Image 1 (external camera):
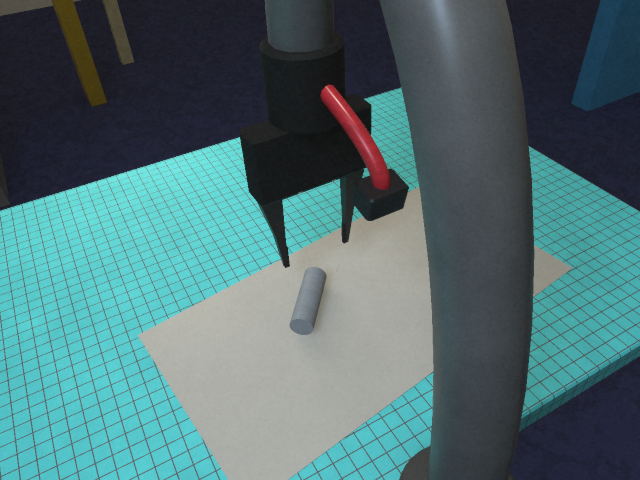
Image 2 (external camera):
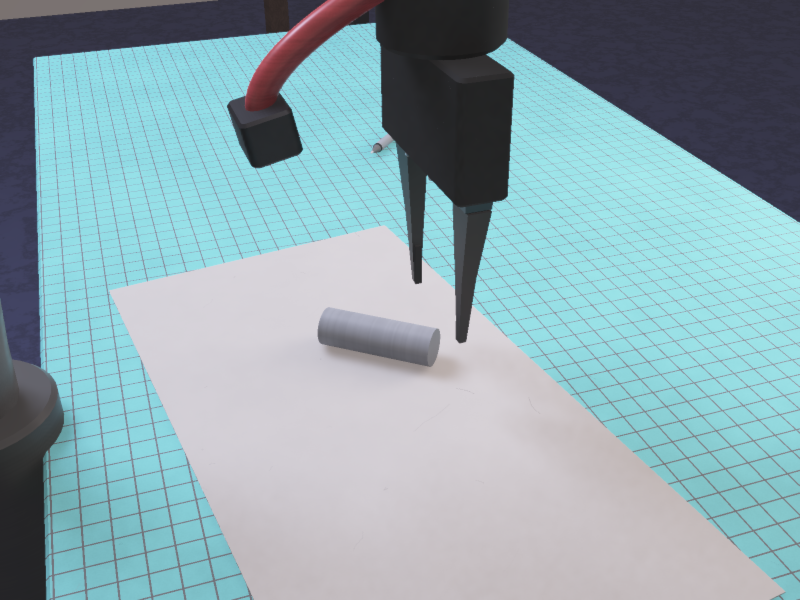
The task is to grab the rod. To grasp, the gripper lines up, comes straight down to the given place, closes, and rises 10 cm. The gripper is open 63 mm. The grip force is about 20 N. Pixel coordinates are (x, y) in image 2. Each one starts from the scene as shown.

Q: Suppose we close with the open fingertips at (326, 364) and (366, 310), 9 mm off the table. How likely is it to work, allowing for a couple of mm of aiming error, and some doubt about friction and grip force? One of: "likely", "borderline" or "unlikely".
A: likely

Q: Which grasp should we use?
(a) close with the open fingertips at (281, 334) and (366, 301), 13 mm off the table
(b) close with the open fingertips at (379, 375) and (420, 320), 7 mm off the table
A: (b)

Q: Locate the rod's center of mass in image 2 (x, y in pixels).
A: (378, 336)

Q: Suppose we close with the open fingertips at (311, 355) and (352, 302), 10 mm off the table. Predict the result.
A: It's held firmly, and lifts cleanly.

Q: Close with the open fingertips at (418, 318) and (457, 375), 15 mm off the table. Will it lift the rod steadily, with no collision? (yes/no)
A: no

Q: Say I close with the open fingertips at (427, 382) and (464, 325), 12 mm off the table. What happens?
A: The fingers miss it, and close on air.

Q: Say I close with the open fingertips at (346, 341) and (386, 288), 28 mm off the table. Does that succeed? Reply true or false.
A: false

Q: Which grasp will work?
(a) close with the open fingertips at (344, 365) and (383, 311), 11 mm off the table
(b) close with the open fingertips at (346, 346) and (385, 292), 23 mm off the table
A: (a)
